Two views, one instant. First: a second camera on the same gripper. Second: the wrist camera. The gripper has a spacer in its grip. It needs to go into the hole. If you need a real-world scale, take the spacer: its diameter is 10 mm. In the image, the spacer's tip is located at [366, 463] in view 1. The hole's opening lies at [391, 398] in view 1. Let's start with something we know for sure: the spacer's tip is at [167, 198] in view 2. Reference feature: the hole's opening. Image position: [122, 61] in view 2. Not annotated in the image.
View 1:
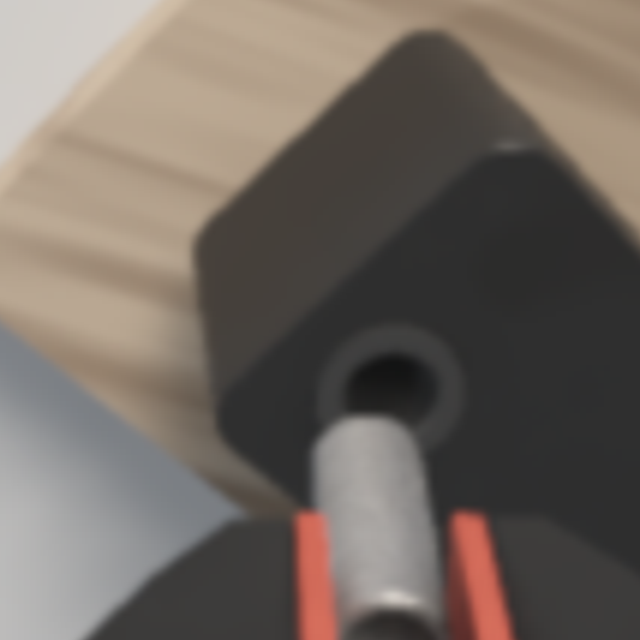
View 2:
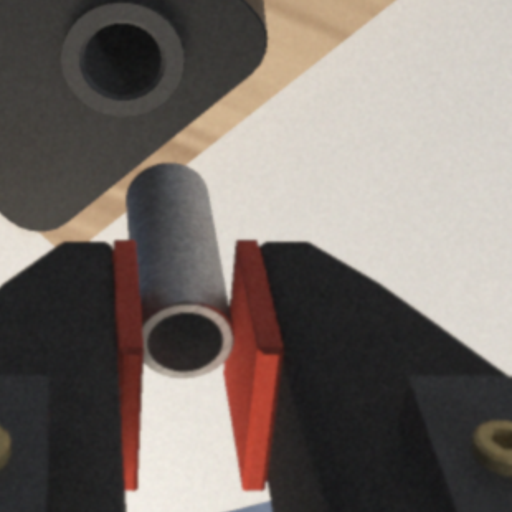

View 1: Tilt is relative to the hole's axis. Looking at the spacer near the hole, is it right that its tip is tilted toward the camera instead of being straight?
No
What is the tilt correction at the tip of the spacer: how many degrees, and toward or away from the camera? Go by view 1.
2° toward the camera
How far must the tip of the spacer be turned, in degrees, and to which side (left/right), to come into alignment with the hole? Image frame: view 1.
5 degrees, left
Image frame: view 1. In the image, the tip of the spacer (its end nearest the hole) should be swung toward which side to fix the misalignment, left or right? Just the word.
left
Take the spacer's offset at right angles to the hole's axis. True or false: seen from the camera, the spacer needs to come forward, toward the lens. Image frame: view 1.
False
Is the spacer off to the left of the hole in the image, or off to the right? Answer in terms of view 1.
It's off to the left.
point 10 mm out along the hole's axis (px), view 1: [407, 445]
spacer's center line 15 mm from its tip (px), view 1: [377, 555]
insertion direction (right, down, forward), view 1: [-0.09, -0.56, 0.82]
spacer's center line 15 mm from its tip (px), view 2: [176, 269]
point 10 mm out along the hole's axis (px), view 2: [117, 94]
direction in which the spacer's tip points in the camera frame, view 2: [0.00, -0.57, 0.83]
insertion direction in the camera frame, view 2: [0.09, -0.56, 0.82]
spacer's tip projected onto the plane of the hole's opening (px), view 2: [171, 108]
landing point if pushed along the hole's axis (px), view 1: [330, 346]
